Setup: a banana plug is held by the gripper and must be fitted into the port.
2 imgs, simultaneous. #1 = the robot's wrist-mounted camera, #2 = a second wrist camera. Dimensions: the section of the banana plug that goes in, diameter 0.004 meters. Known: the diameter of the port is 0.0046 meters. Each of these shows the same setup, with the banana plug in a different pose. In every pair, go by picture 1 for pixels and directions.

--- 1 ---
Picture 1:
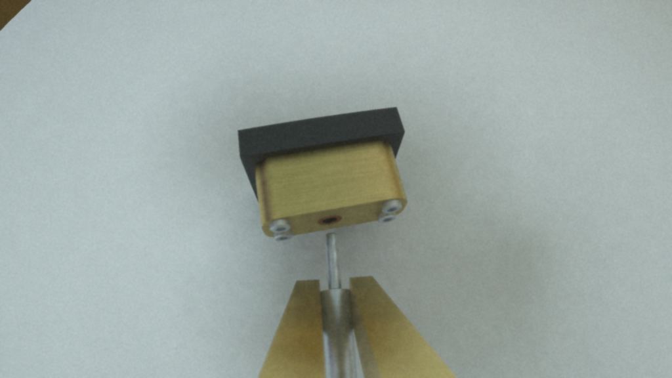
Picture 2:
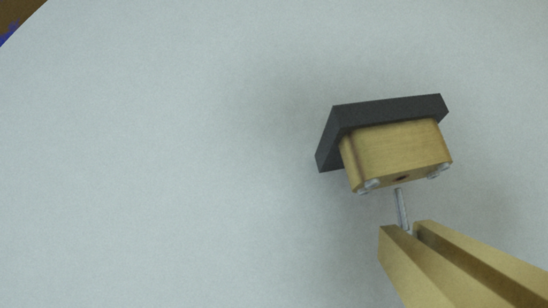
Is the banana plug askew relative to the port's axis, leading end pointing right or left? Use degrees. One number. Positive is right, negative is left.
7.0

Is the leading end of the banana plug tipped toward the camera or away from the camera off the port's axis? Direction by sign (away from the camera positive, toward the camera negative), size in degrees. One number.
0.3

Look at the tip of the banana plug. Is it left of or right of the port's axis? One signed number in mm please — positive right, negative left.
-0.4

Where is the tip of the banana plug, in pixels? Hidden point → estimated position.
x=331, y=233

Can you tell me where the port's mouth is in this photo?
x=329, y=220

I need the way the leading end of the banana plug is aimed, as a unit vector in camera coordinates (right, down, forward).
[-0.07, -0.91, 0.40]

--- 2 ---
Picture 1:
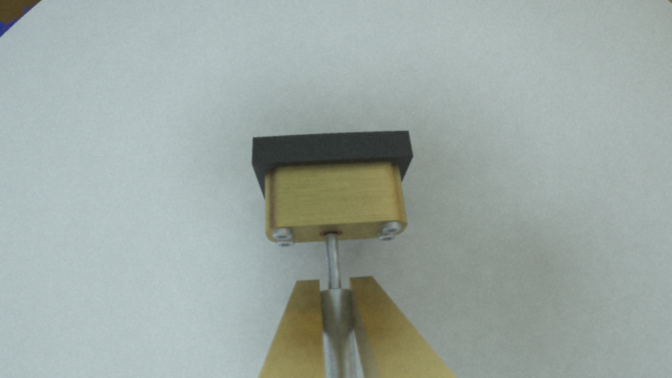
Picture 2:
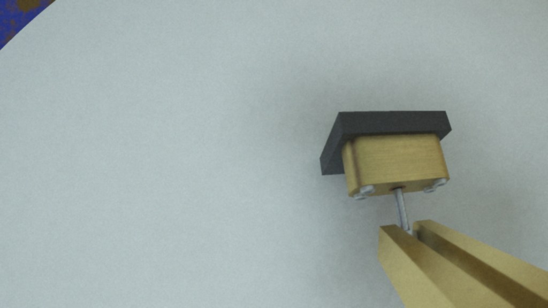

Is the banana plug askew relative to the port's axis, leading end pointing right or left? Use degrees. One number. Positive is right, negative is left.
0.0

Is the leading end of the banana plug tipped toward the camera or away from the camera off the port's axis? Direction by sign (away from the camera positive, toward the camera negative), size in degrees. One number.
0.0

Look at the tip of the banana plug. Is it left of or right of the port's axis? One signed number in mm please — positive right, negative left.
0.0

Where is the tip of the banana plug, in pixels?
x=331, y=233

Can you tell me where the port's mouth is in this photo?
x=331, y=233

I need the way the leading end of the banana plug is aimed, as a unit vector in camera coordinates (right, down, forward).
[-0.07, -0.91, 0.40]

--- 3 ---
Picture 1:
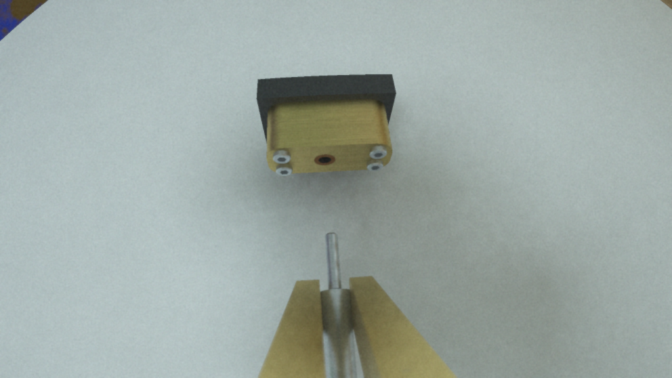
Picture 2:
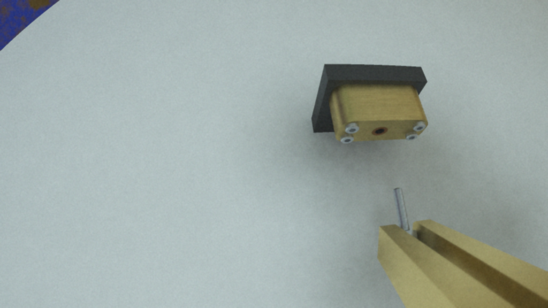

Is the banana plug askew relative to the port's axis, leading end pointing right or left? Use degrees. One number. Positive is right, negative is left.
0.1

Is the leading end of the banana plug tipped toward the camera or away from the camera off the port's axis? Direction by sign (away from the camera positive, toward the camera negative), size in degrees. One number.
-2.3

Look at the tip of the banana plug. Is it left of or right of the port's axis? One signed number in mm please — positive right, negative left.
0.4

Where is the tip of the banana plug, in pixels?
x=331, y=233

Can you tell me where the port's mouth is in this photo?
x=324, y=159

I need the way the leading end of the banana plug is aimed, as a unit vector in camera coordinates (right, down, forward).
[-0.07, -0.91, 0.40]

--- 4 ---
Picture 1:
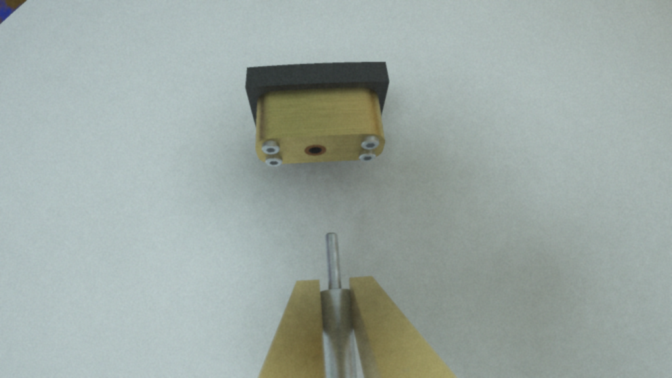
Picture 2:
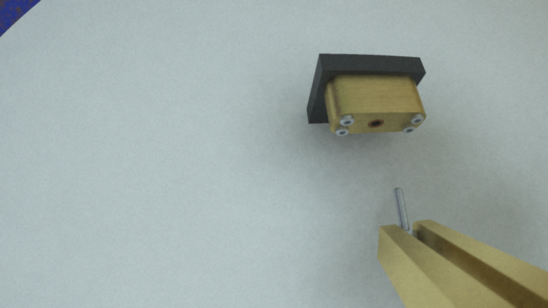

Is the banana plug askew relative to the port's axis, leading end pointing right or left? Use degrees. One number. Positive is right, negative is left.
0.0

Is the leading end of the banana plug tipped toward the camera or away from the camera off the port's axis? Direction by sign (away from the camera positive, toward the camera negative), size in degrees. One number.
0.0

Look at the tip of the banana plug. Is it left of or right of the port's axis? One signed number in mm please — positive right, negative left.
3.4

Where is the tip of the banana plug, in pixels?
x=331, y=233

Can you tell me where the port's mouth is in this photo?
x=315, y=150

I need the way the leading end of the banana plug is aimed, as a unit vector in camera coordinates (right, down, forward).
[-0.07, -0.91, 0.40]

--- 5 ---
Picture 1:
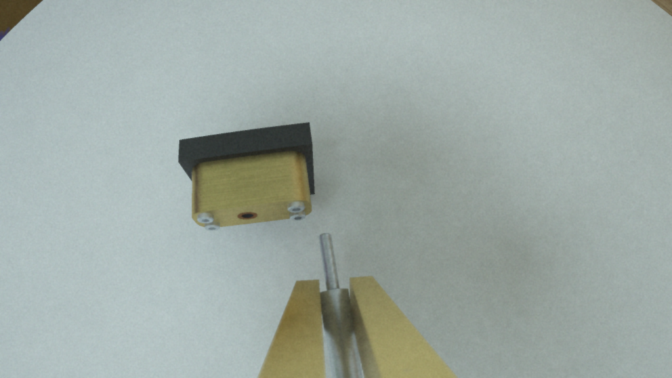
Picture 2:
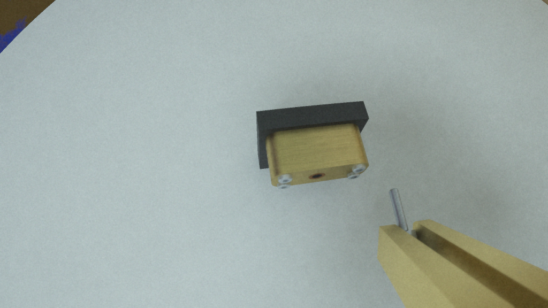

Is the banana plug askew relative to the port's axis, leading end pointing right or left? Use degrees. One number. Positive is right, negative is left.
-0.4

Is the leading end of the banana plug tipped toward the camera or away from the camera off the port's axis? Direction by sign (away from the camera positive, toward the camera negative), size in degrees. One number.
-0.6

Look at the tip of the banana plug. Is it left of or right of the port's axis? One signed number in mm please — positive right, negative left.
25.1

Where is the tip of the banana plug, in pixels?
x=324, y=234

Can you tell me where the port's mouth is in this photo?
x=247, y=215

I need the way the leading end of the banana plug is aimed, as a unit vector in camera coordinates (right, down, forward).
[-0.16, -0.91, 0.38]

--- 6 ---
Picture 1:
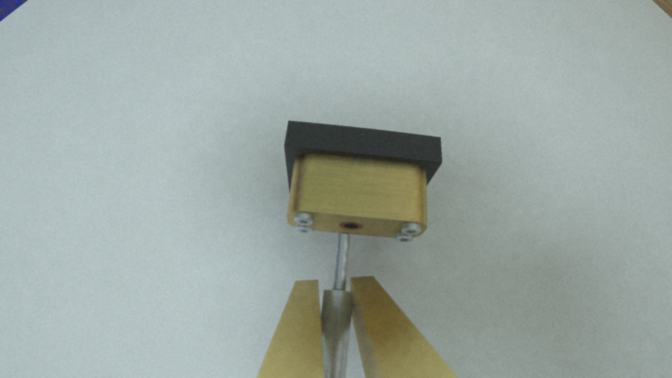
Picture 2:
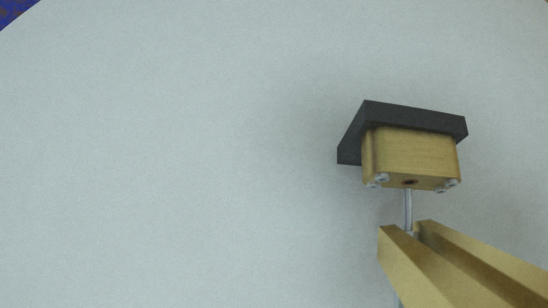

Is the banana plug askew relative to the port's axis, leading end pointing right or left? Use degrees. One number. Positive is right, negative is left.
1.1

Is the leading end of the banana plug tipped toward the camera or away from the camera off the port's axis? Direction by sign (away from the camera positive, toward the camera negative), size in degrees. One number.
-3.5

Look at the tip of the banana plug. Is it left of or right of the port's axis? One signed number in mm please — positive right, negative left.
-2.0

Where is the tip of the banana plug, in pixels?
x=344, y=233

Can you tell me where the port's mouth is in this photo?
x=351, y=225

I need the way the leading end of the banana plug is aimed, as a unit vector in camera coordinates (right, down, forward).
[0.09, -0.93, 0.35]
